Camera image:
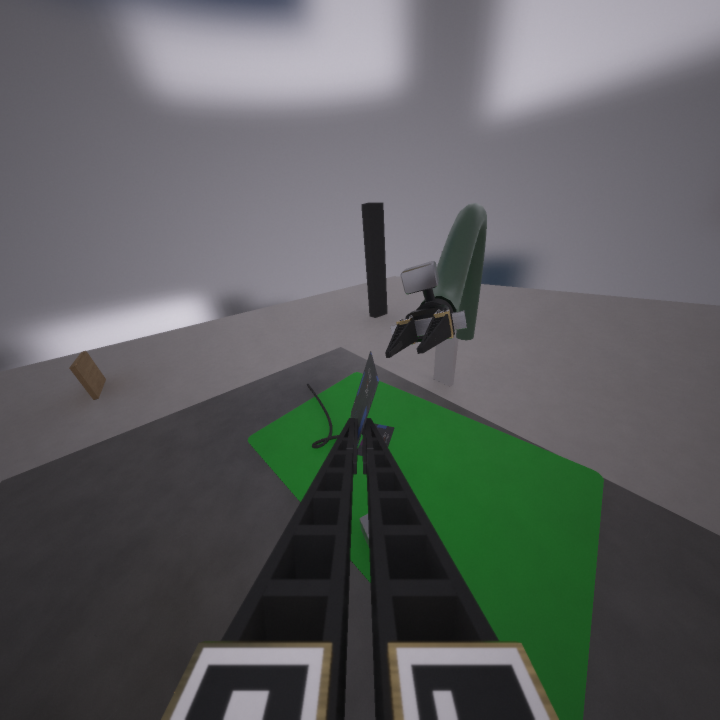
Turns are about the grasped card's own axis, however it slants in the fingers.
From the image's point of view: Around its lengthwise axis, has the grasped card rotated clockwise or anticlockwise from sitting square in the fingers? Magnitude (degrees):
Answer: 17° clockwise
